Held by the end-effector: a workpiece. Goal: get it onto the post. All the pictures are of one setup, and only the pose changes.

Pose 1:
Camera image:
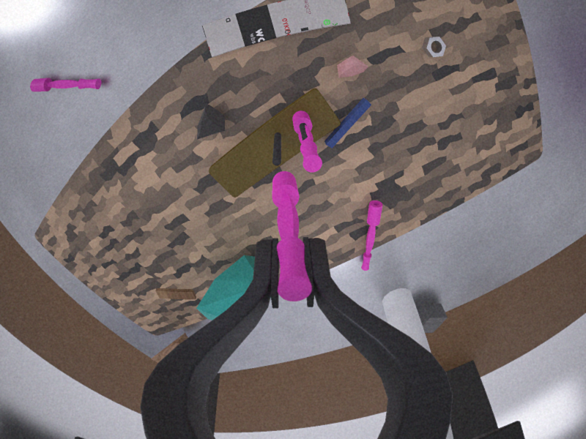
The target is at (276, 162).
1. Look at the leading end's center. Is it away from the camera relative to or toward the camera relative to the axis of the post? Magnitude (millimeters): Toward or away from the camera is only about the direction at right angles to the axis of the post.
3 mm away
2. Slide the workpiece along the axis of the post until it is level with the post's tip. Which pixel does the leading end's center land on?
(283, 166)
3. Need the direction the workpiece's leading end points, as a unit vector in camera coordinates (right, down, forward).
[-0.06, -0.46, 0.88]
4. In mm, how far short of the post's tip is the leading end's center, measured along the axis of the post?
20 mm

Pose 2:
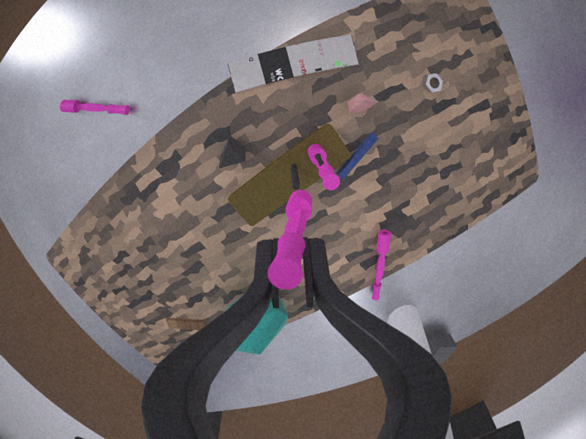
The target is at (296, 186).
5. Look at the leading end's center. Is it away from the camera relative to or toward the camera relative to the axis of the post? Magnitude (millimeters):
1 mm toward
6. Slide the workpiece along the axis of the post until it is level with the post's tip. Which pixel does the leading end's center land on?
(298, 184)
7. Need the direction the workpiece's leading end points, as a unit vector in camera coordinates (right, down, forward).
[0.08, -0.29, 0.95]
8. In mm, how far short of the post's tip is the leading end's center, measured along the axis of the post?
30 mm

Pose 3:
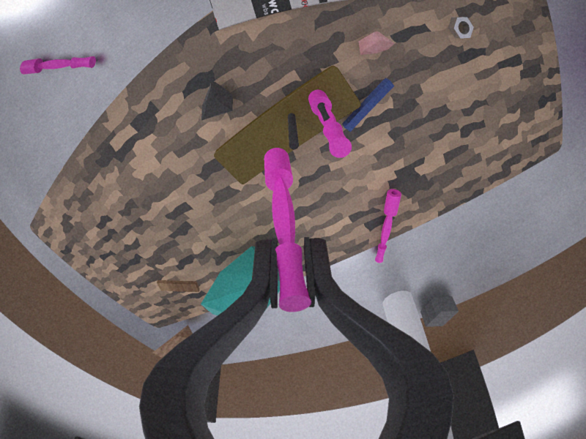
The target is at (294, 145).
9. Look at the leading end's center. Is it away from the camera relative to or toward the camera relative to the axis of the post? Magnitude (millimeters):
5 mm away
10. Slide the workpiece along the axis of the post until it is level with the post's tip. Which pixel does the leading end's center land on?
(276, 154)
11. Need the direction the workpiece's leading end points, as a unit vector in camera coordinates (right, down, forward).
[-0.11, -0.66, 0.75]
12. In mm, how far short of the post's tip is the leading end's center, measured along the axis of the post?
6 mm

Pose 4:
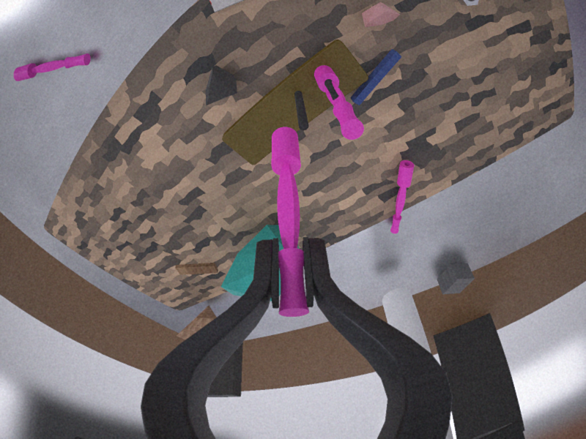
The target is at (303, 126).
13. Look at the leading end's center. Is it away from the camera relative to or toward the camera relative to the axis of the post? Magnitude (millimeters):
1 mm away
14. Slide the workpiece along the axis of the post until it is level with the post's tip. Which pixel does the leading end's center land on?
(284, 129)
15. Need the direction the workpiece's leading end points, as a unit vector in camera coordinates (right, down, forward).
[-0.05, -0.81, 0.59]
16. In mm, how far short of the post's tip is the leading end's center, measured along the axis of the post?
9 mm

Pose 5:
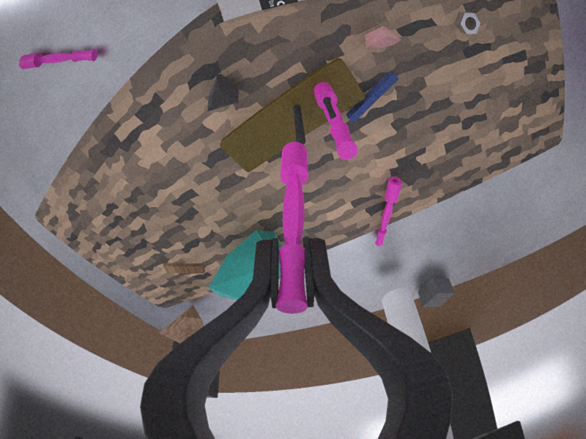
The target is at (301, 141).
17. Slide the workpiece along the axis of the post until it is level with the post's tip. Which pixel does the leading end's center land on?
(294, 142)
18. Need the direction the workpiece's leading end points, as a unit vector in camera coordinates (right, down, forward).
[0.02, -0.70, 0.71]
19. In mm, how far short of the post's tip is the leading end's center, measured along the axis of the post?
11 mm

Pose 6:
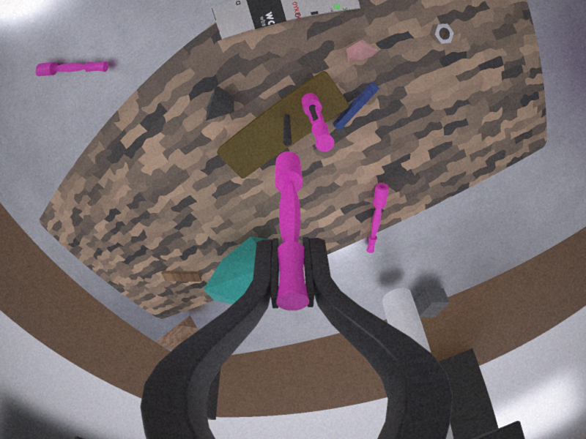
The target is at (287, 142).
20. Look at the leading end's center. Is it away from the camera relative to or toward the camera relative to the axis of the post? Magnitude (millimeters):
0 mm
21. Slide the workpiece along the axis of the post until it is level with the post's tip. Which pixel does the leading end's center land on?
(287, 142)
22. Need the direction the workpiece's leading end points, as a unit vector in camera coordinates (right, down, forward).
[-0.03, -0.63, 0.78]
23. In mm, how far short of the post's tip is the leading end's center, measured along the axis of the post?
27 mm

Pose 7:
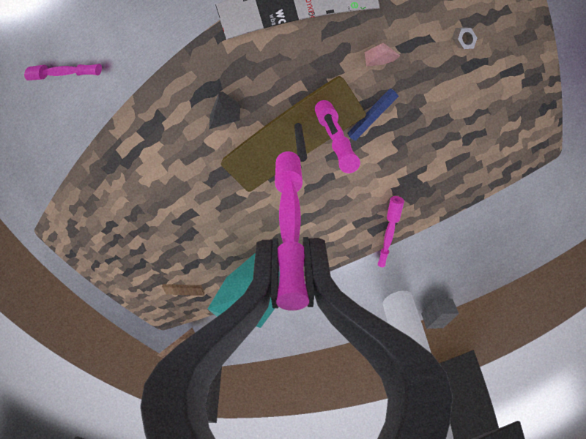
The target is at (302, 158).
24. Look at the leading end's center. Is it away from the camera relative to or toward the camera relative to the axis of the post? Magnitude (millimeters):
1 mm toward
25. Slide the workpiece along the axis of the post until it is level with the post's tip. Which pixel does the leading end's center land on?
(287, 157)
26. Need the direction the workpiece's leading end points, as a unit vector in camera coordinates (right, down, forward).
[-0.03, -0.63, 0.78]
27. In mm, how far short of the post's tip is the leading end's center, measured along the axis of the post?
5 mm
